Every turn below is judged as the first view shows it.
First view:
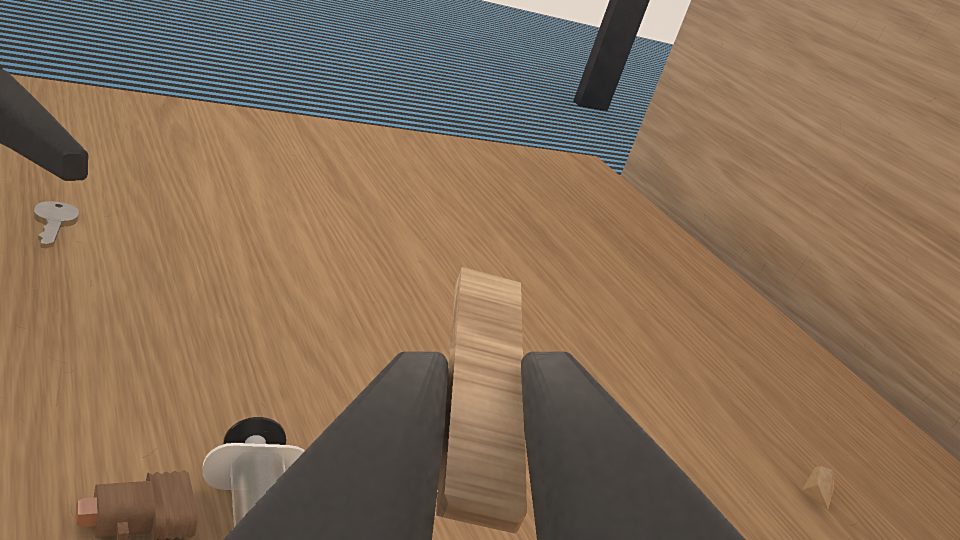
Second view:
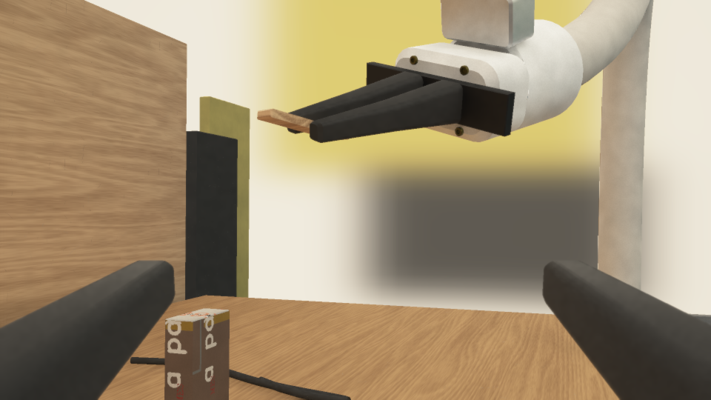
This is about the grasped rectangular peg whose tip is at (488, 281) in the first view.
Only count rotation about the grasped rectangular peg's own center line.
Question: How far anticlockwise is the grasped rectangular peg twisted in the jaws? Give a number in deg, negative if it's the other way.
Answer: -17
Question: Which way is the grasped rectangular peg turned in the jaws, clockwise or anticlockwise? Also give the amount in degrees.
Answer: 17° clockwise
